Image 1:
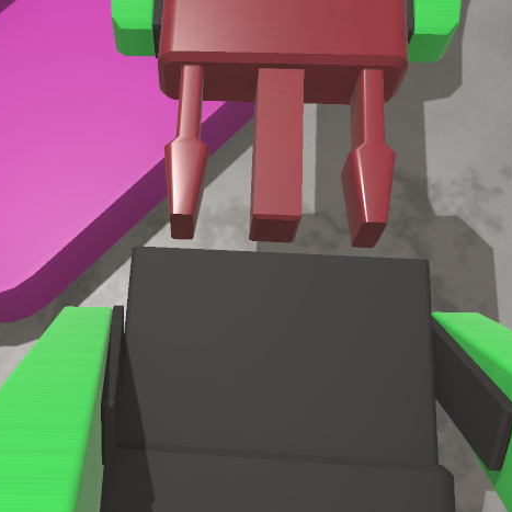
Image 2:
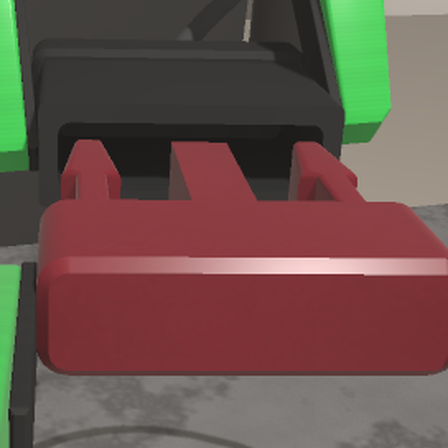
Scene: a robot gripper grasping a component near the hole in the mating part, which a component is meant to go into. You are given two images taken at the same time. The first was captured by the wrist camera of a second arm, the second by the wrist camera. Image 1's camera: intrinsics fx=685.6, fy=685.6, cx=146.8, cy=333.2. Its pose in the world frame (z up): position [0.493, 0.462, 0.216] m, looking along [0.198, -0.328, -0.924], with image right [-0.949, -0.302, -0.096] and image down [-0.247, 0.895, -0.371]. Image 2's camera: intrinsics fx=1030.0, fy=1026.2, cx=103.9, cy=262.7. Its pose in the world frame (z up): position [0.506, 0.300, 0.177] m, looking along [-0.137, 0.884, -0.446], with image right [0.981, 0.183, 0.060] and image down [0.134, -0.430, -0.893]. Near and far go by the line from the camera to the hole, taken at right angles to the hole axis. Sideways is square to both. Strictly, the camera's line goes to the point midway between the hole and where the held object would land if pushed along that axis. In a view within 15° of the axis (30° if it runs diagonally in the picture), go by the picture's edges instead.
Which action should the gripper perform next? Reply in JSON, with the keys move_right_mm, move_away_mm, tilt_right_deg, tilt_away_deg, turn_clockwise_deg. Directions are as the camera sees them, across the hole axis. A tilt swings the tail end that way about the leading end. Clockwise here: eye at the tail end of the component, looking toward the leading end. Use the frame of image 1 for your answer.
{"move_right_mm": 0.0, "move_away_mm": 0.0, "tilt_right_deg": 0, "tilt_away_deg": 0, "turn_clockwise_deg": 0}
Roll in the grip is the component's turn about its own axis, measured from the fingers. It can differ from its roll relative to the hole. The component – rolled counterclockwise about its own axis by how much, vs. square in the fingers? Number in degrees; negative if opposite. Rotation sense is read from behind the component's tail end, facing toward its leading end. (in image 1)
0
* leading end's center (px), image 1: x=274, y=231
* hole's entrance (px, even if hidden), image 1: x=272, y=273
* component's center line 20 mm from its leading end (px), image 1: x=277, y=107
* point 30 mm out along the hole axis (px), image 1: x=278, y=86
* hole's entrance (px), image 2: x=190, y=157
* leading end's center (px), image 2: x=196, y=173
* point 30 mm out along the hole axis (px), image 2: x=226, y=248
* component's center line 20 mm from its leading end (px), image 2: x=220, y=234
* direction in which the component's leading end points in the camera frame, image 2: [-0.04, -0.39, 0.92]
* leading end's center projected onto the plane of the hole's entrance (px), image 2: x=190, y=157
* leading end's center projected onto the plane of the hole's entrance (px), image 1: x=272, y=273
